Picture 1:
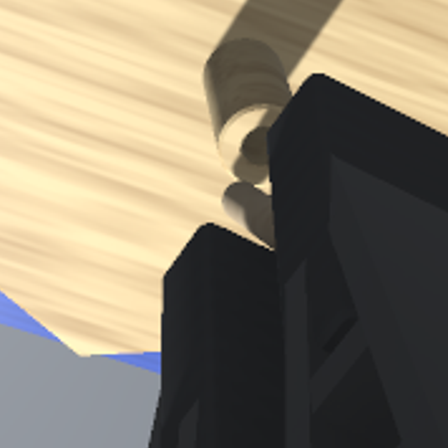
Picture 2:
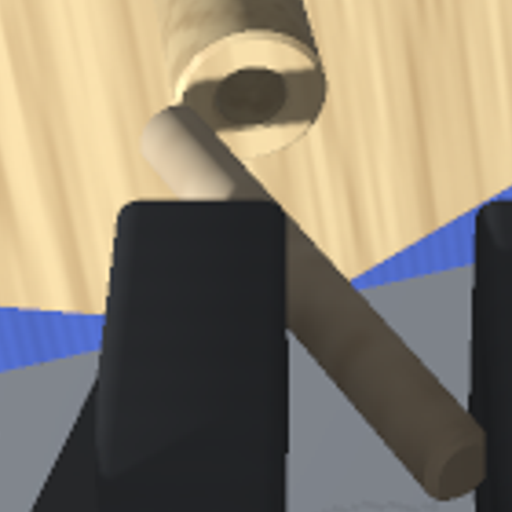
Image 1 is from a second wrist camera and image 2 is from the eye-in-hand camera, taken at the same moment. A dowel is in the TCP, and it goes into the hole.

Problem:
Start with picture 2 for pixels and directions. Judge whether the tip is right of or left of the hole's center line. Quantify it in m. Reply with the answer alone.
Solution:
0.006 m left
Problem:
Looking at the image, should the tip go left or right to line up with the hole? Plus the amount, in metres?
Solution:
0.006 m right
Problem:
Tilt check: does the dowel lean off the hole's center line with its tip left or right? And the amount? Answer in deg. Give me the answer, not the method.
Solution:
20° left
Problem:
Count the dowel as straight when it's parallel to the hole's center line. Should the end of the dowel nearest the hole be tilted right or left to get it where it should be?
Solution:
right
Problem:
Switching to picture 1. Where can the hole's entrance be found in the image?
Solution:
(262, 147)
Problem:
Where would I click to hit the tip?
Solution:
(239, 199)
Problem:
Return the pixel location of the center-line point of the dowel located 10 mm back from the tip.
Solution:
(264, 216)
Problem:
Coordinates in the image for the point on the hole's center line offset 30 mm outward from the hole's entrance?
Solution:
(306, 302)
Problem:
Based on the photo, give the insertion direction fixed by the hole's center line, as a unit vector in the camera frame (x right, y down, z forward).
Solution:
[-0.08, -0.26, 0.96]
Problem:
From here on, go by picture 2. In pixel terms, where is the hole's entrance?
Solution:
(252, 99)
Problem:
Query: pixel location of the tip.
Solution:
(166, 130)
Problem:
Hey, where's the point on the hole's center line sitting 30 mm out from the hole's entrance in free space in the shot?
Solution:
(339, 453)
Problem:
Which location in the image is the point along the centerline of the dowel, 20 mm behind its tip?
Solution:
(330, 317)
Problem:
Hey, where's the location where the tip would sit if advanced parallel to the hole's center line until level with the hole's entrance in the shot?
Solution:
(163, 110)
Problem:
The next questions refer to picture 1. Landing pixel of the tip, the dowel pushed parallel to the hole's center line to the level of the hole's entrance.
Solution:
(237, 190)
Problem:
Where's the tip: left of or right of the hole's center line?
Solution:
Left
